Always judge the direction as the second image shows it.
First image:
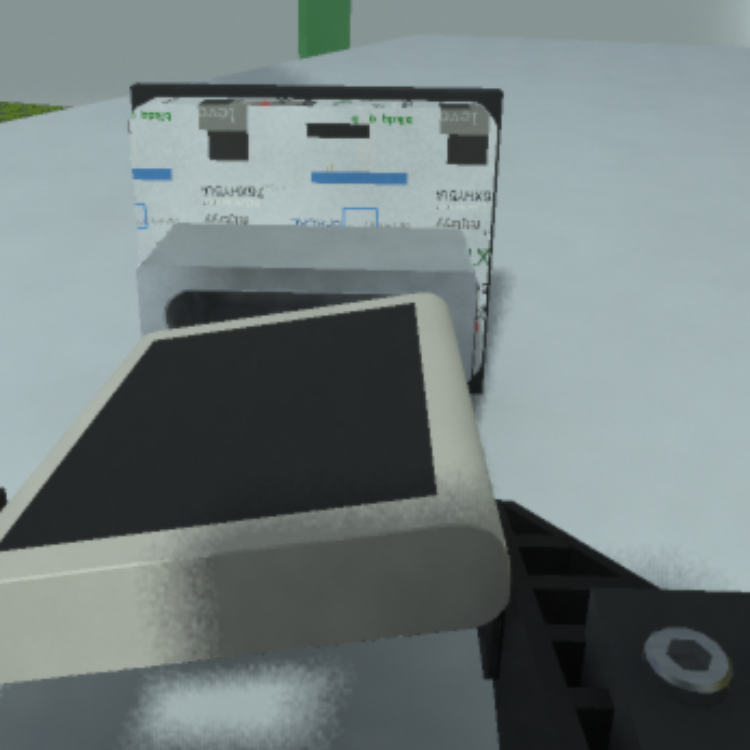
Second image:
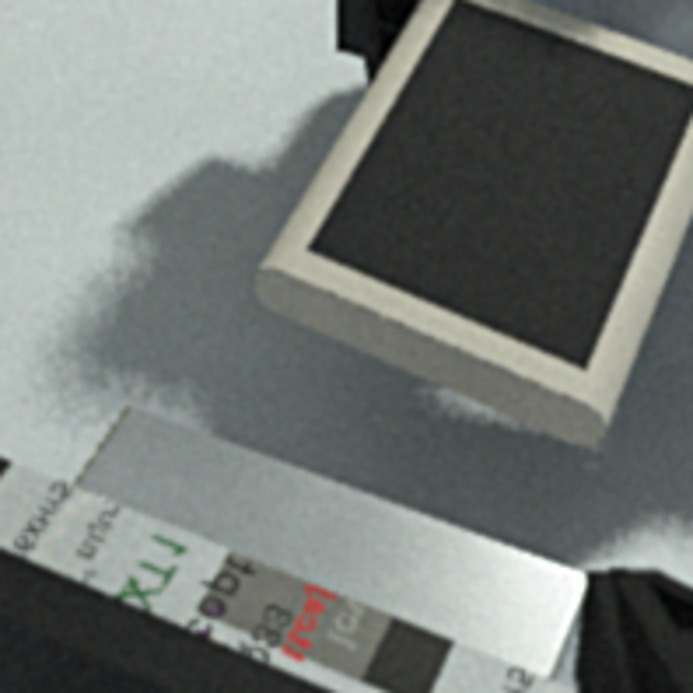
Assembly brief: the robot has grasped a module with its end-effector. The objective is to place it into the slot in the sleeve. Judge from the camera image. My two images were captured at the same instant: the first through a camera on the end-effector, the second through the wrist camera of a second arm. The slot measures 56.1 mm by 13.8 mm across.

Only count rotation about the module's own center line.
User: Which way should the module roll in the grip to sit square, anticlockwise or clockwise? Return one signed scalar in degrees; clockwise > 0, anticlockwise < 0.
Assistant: -10
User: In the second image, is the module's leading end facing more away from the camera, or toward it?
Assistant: Toward
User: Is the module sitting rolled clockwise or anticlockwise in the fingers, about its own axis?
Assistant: Clockwise
